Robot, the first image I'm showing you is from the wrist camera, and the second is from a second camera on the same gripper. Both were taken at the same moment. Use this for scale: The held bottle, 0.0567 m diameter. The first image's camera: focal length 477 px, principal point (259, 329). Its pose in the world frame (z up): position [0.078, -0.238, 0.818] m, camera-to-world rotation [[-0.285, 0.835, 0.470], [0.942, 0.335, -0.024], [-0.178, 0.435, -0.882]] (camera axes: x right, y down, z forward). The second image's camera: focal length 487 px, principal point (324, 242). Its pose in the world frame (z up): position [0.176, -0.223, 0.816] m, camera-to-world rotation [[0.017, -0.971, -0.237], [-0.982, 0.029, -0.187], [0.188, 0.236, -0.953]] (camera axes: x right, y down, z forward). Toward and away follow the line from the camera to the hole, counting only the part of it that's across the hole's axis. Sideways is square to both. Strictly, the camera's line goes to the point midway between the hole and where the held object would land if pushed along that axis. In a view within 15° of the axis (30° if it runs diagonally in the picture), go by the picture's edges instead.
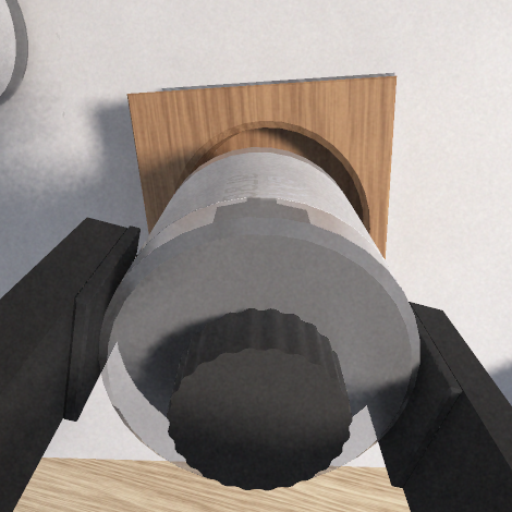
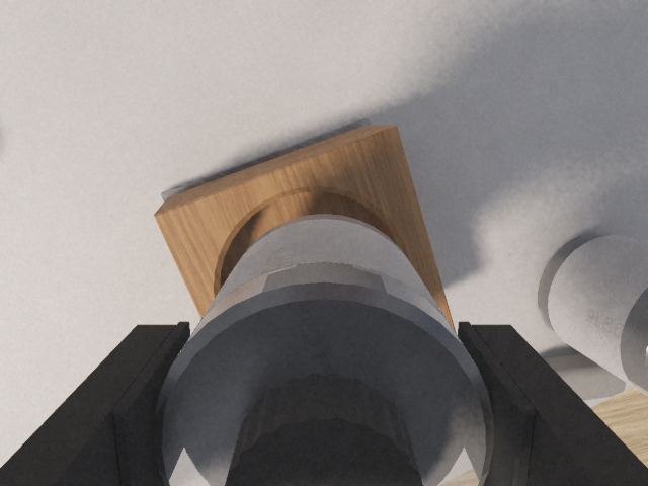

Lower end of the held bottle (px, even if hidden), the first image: (259, 247)
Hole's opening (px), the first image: (267, 230)
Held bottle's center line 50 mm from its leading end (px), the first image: (259, 333)
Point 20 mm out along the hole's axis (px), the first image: (256, 247)
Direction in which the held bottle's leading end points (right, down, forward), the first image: [0.00, -0.50, 0.87]
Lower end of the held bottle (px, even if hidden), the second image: (324, 307)
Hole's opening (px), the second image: (315, 285)
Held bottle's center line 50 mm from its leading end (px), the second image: (324, 398)
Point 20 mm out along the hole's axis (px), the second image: (327, 307)
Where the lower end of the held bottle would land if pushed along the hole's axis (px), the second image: (312, 286)
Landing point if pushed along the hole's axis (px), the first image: (269, 230)

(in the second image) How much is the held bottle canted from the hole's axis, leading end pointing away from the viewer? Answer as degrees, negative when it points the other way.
5.5

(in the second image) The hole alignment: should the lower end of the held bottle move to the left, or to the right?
Right

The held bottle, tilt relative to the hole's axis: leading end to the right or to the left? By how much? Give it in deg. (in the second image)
Right, 9.4°

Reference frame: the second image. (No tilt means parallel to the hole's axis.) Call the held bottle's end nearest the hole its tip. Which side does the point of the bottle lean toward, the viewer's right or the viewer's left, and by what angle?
The viewer's right, 9.4°
